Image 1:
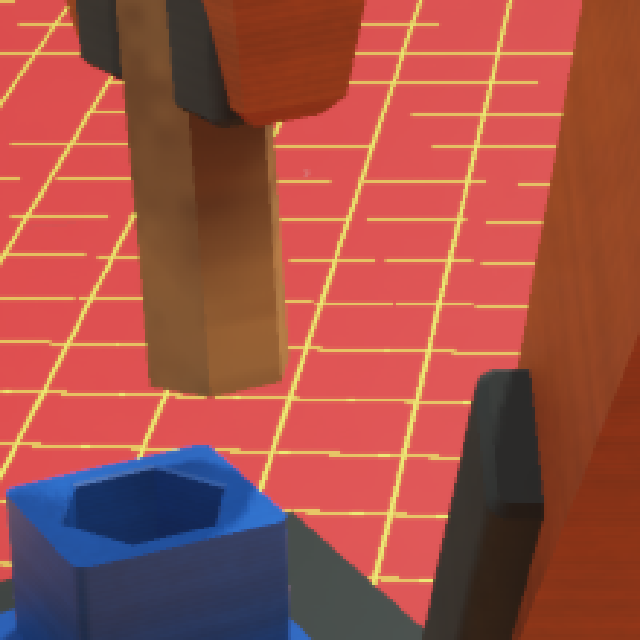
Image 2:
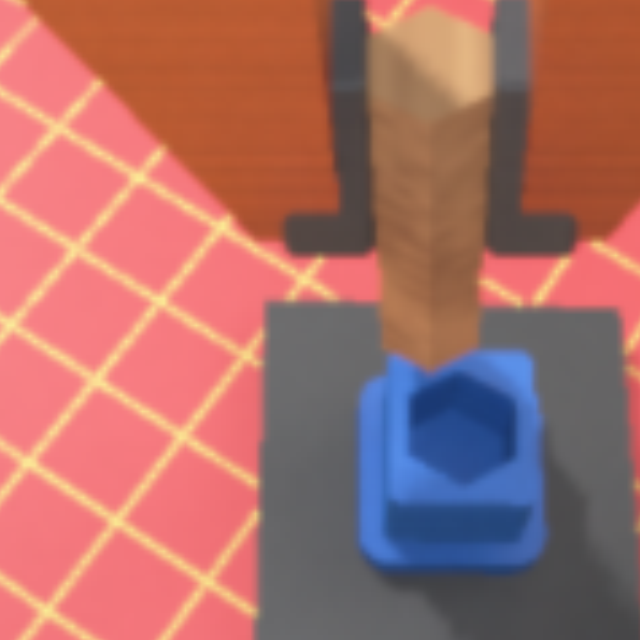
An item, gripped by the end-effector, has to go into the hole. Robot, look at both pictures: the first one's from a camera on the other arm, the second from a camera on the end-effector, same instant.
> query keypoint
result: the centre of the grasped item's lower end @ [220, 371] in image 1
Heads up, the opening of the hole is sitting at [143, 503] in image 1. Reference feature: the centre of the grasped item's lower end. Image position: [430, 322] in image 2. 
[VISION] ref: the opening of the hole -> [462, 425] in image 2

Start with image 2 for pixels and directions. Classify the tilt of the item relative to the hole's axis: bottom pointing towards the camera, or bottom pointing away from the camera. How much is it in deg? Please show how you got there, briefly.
Bottom at [430, 322]
30 mm back along its center line: [430, 136]
If it were straight, that would be at [467, 136]
The difference has a component of 7.6 px towards the camera
At about 11.91 px/mm, that's 7.6 / 11.91 = 0.6 mm
Its top leans asin(0.6 / 30) = 1° that way, so its bottom points away from the camera
Answer: 1° away
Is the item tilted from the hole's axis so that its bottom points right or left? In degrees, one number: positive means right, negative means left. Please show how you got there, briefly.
Bottom at [430, 322]
30 mm back along its center line: [430, 136]
If it were straight, that would be at [467, 136]
The difference has a component of 36.7 px left
At about 14.08 px/mm, that's 36.7 / 14.08 = 2.6 mm
Its top leans asin(2.6 / 30) = 5° that way, so its bottom points right
Answer: 5
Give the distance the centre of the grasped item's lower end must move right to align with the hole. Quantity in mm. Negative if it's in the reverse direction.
4.7
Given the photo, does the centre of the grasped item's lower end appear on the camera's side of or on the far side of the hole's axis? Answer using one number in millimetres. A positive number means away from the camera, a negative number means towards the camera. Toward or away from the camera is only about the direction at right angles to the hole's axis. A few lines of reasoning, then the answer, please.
Image 2: bottom at [430, 322], hole at [462, 425]
Image 1: bottom at [220, 371], hole at [143, 503]
Let g be the gap along the axis, d the offset away from image 2's camera, and s the offset to the right in image 2
s ≈ -4.7 mm
In image 2 it looks 7.7 mm out along the axis: 0.4 g + 0.91 d + 0.03 s = 7.7
In image 1 it looks 7.9 mm out along the axis: 0.9 g + 0.07 d - 0.43 s = 7.9
Solving: g = 6.1 mm, d = 5.9 mm
Answer: 5.9
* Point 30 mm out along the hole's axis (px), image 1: [117, 22]
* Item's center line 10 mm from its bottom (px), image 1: [207, 214]
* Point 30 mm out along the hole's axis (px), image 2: [505, 262]
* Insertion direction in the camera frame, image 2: [-0.09, 0.49, 0.87]
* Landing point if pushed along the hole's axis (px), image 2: [424, 353]
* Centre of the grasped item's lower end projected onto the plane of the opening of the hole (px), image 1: [223, 461]
